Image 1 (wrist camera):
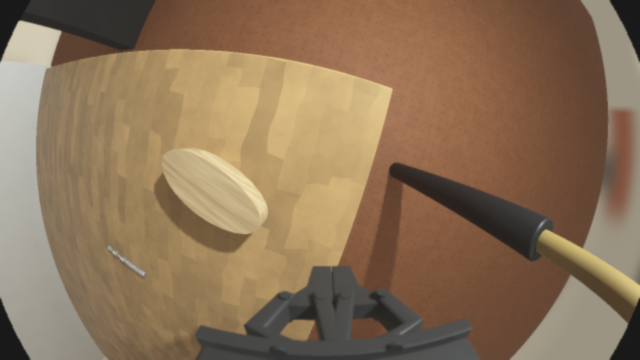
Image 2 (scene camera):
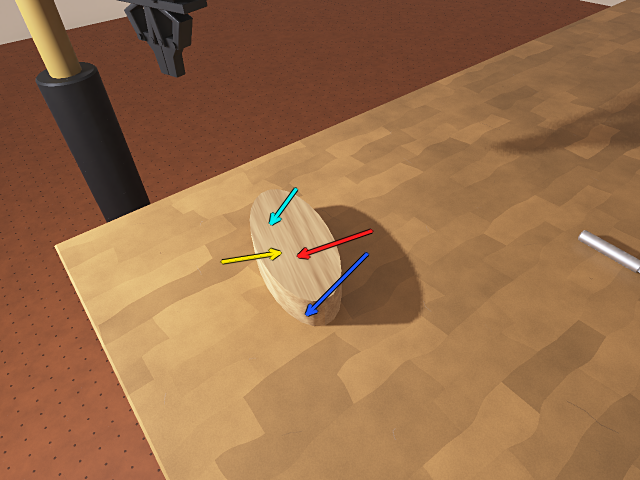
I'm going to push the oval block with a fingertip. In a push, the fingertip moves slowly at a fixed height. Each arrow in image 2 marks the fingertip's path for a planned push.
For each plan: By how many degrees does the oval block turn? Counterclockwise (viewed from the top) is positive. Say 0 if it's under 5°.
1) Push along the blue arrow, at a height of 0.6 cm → -36
